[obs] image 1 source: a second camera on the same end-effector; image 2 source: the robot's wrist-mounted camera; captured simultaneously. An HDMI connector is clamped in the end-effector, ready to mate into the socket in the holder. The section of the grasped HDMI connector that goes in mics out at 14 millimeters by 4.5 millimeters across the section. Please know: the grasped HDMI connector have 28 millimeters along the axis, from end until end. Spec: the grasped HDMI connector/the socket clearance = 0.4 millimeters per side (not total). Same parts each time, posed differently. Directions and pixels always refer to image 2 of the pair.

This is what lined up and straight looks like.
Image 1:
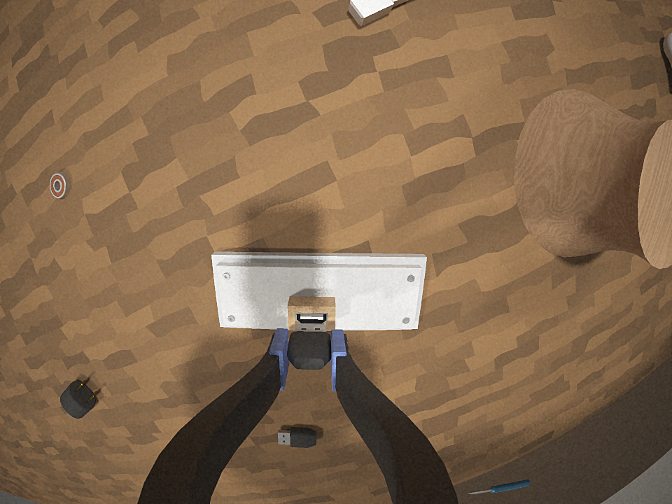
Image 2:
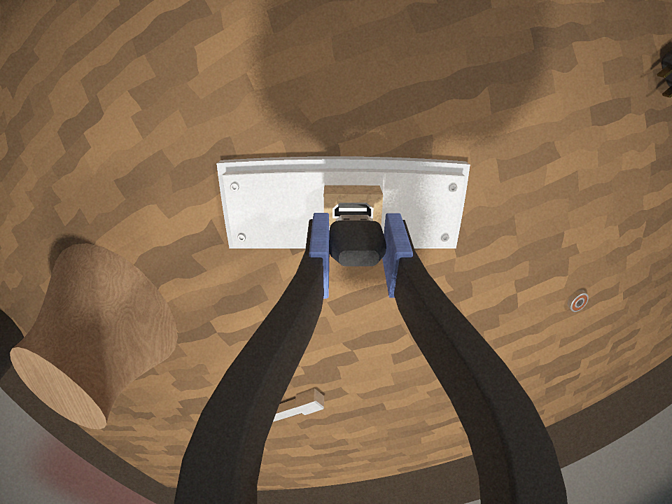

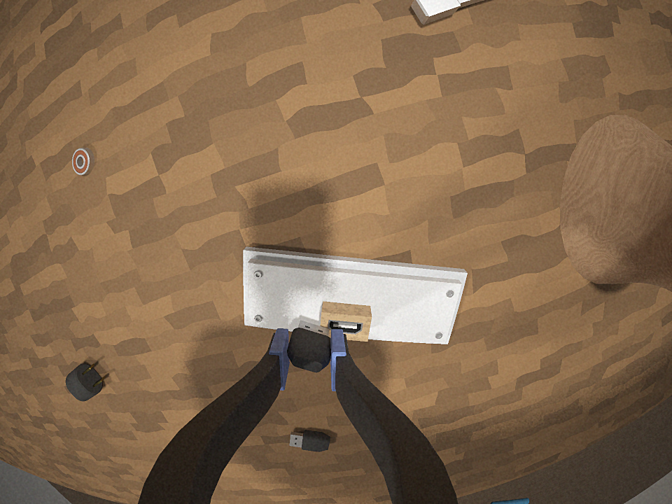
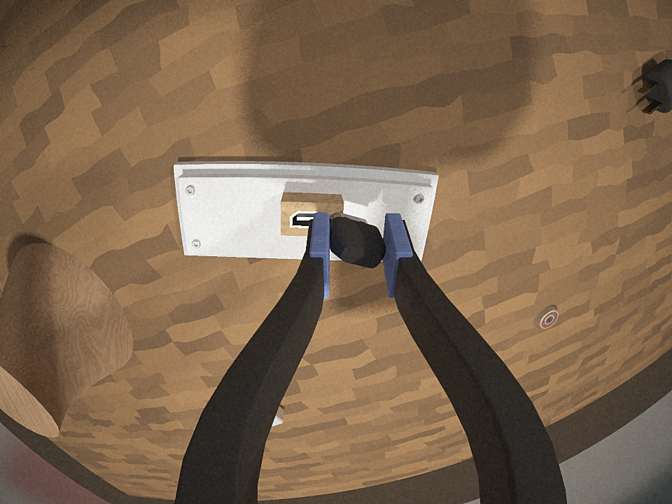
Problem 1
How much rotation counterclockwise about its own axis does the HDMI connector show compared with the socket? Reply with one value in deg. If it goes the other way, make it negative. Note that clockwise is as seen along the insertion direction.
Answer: -13
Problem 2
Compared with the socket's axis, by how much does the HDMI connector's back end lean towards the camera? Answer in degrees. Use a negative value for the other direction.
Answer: 0
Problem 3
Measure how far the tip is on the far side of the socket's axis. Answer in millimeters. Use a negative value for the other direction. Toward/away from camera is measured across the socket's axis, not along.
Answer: 1.9
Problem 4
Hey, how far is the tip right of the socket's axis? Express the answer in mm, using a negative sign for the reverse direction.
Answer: 14.7
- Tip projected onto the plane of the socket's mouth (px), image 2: (350, 219)
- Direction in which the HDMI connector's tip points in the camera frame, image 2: [-0.07, -0.48, 0.87]
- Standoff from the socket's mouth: 1.8 mm

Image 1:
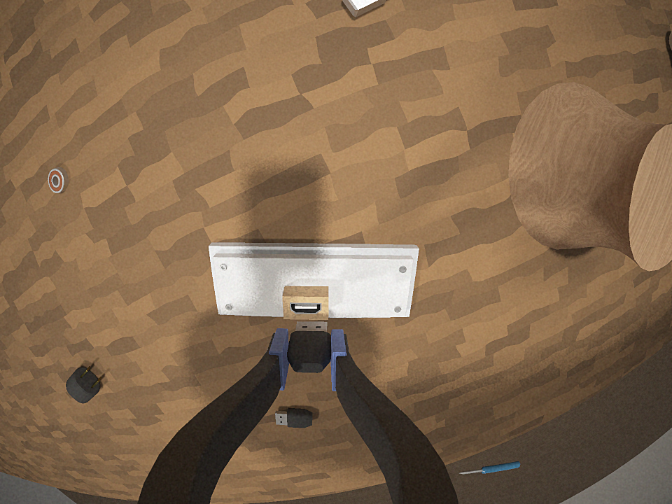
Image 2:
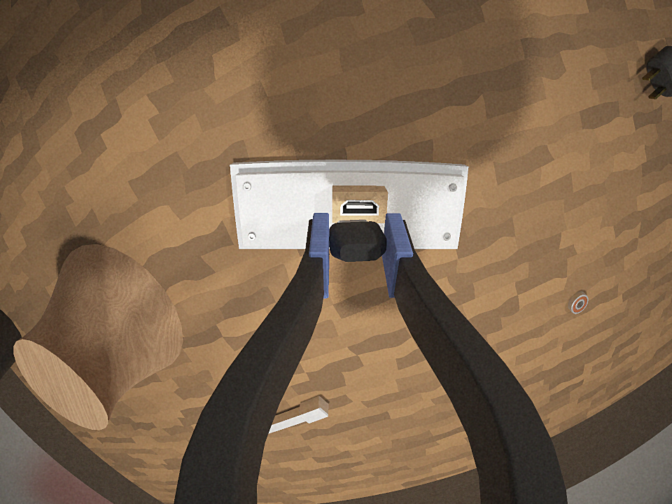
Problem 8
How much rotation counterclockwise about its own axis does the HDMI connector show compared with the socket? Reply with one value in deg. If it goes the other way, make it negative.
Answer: 2
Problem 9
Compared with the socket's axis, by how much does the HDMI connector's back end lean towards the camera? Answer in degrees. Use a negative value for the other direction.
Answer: 3
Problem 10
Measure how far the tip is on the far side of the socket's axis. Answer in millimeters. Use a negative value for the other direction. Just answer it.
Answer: 0.8
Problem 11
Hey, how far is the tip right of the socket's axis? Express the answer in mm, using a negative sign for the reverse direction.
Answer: -4.2
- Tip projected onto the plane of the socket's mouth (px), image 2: (350, 211)
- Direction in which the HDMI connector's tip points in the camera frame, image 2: [-0.04, -0.37, 0.93]
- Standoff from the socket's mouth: 17.2 mm

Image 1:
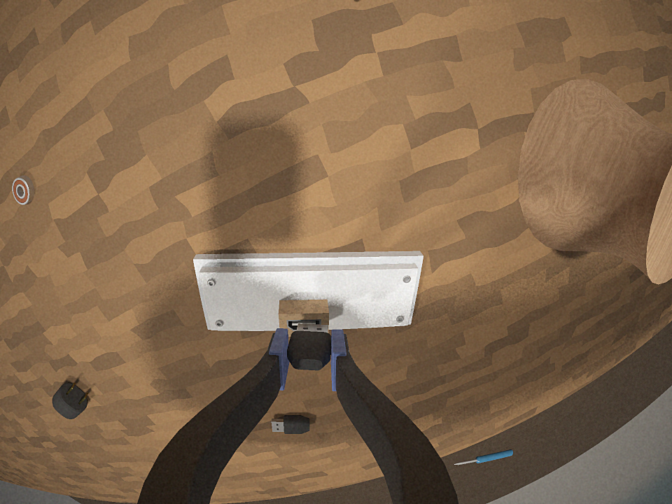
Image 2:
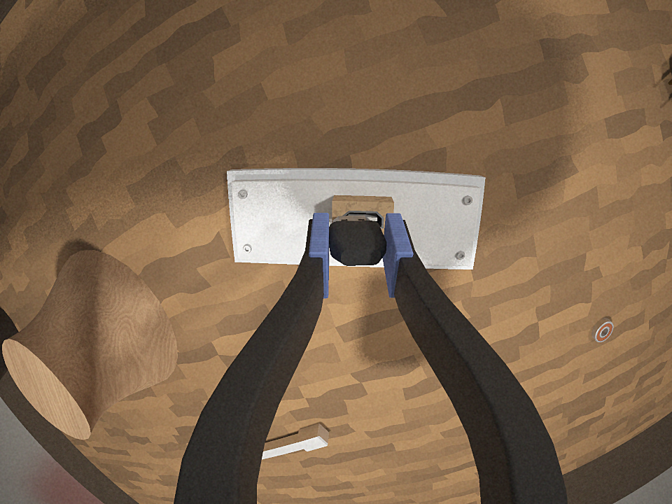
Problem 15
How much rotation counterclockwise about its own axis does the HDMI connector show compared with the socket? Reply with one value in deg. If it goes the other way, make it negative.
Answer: 0
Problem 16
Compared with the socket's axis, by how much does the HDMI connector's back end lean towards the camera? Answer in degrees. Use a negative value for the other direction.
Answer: -8
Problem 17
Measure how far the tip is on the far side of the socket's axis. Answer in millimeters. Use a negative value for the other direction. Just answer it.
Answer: 0.1
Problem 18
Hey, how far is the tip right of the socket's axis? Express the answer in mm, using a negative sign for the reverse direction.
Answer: -4.2
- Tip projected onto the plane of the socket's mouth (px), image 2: (351, 219)
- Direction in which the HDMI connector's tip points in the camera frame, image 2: [-0.06, -0.48, 0.87]
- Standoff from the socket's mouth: 2.3 mm
